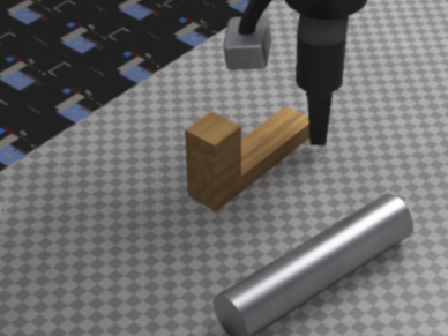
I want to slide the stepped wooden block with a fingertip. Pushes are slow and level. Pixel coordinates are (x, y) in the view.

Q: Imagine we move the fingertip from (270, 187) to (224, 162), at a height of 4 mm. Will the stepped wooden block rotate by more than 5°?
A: Yes
